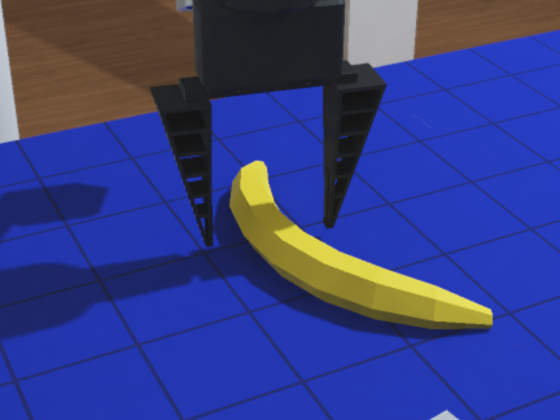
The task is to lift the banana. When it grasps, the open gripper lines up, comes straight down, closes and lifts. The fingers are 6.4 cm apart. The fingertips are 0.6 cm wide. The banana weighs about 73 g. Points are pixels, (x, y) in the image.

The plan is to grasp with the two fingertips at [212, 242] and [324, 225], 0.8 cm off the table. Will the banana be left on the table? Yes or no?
No
